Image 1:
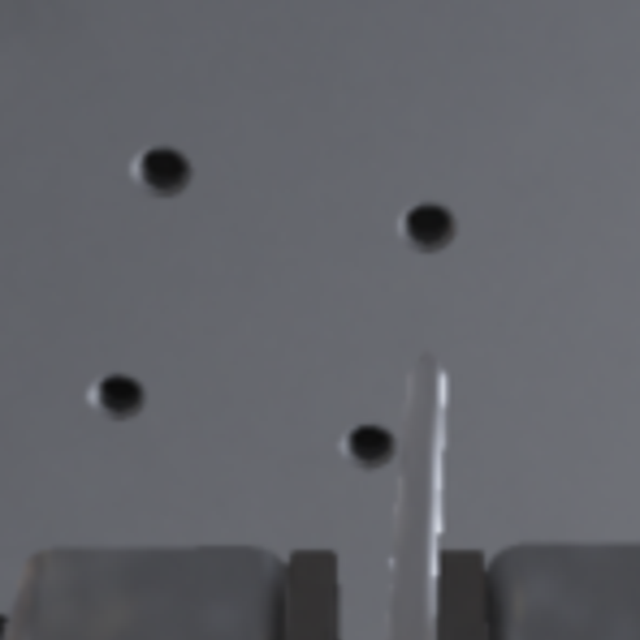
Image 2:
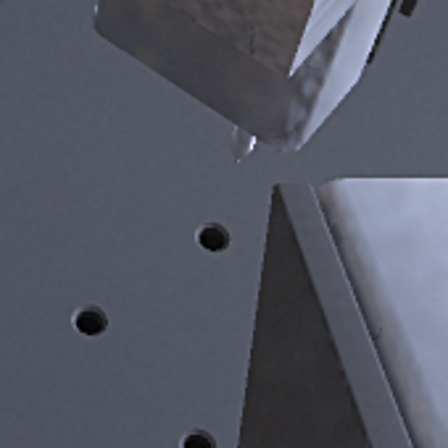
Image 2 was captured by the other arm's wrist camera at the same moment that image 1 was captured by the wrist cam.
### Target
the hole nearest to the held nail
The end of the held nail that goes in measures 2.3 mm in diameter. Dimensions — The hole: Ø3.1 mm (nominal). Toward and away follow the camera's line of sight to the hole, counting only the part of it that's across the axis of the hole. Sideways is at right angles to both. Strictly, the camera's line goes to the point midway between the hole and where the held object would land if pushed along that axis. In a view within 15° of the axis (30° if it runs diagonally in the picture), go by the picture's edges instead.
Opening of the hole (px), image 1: x=427, y=227
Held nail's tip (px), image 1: x=428, y=352
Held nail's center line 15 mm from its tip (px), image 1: x=419, y=486
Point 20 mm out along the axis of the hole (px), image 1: x=427, y=377
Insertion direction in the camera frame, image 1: [0.00, -0.52, 0.86]
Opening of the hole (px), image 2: x=212, y=237
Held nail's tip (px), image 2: x=236, y=160
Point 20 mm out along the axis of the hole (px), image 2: x=242, y=149
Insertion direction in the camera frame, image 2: [0.02, 0.55, 0.83]
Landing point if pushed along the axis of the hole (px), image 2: x=211, y=236
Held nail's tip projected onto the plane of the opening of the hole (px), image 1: x=427, y=224
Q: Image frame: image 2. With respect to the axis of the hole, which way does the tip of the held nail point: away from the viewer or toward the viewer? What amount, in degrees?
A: 2 deg away
